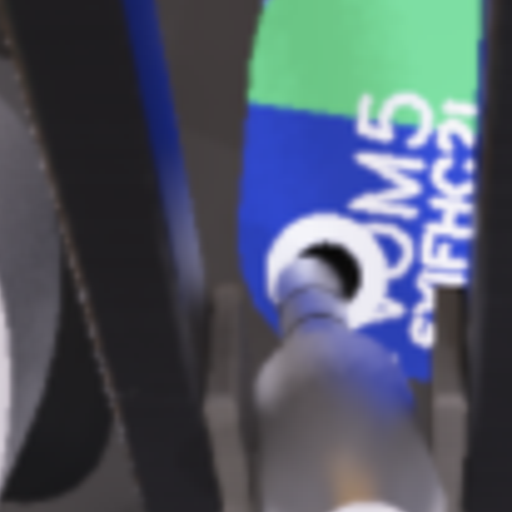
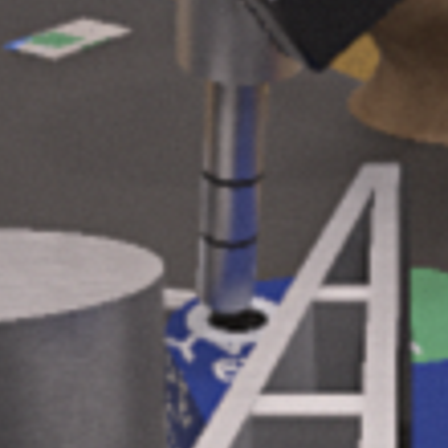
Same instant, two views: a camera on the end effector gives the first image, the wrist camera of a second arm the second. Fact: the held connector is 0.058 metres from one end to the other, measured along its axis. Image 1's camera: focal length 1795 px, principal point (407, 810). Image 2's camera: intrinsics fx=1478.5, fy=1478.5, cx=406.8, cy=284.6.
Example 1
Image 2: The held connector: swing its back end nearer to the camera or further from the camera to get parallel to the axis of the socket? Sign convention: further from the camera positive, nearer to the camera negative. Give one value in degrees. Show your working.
Tip at (225, 303)
30 mm back along its center line: (238, 58)
If it were straight, that would be at (225, 46)
The difference has a component of 9.3 px nearer to the camera
At about 2.91 px/mm, that's 9.3 / 2.91 = 3.2 mm
Its back end leans asin(3.2 / 30) = 6° that way, so its tip points further from the camera
Final answer: +6

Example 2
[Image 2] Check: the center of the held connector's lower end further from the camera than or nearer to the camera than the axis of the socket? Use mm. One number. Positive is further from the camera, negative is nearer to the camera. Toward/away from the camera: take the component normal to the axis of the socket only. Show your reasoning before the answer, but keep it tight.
Image 2: tip at (225, 303), socket at (237, 319)
Image 1: tip at (306, 287), socket at (326, 276)
Let g be the gap along the axis, d the offset away from image 2's camera, and s the offset to the right in image 2
s ≈ -1.4 mm
In image 2 it looks 1.9 mm out along the axis: 0.89 g + 0.46 d = 1.9
In image 1 it looks -1.8 mm across the axis (right is positive): -0.96 d + 0.27 s = -1.8
Solving: g = 1.4 mm, d = 1.5 mm
Final answer: +1.5

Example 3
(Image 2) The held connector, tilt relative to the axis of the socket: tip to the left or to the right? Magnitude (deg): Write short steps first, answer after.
Tip at (225, 303)
30 mm back along its center line: (238, 58)
If it were straight, that would be at (225, 46)
The difference has a component of 13.7 px to the right
At about 9.74 px/mm, that's 13.7 / 9.74 = 1.4 mm
Its back end leans asin(1.4 / 30) = 3° that way, so its tip points to the left
Final answer: 3° left
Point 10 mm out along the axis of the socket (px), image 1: (322, 311)
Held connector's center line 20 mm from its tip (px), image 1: (322, 363)
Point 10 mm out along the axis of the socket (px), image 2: (237, 238)
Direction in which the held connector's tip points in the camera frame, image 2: [-0.11, 0.84, 0.52]
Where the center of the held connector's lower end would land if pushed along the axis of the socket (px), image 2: (225, 313)
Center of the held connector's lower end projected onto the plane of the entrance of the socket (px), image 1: (307, 283)

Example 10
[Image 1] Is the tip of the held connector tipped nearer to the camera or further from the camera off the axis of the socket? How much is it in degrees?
1° further

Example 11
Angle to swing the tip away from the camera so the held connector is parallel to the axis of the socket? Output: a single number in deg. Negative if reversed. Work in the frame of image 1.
-1
